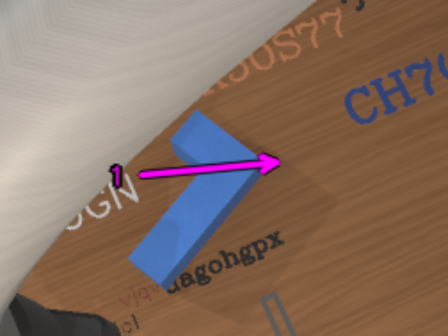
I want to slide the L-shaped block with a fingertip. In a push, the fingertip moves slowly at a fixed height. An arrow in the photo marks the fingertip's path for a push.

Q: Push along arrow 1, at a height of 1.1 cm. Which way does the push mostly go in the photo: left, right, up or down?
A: right

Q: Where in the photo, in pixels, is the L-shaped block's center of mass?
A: (199, 199)

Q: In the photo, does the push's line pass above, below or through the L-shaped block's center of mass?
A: Above it

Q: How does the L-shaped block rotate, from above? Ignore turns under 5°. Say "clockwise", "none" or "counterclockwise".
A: clockwise
